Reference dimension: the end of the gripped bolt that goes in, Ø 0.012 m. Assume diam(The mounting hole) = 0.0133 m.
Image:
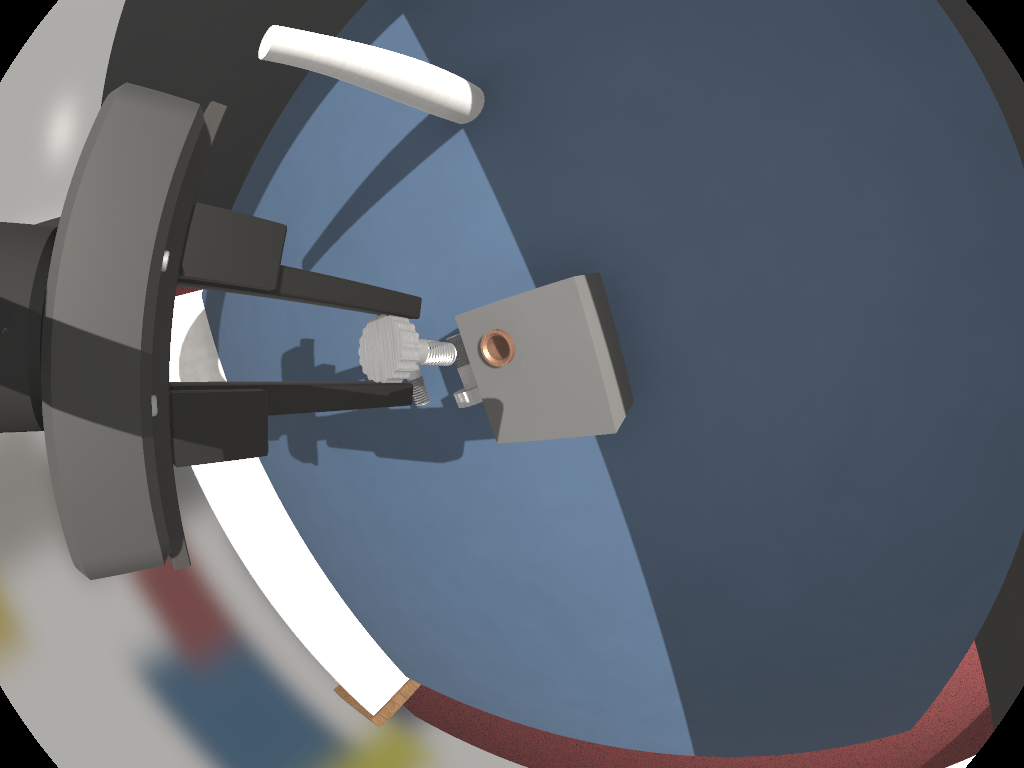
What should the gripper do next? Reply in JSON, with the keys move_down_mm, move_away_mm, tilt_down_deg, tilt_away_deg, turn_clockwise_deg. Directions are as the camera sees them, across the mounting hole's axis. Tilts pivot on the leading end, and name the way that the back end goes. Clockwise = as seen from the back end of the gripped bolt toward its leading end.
{"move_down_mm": 7.1, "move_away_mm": -16.3, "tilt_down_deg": 17, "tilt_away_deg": 7, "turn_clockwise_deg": 0}
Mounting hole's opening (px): (496, 348)
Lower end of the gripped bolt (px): (448, 354)
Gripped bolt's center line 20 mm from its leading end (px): (421, 351)
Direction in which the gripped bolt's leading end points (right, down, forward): [0.48, -0.01, 0.88]
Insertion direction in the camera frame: [0.49, -0.32, 0.81]
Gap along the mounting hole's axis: 17.2 mm
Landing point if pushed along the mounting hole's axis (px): (468, 346)
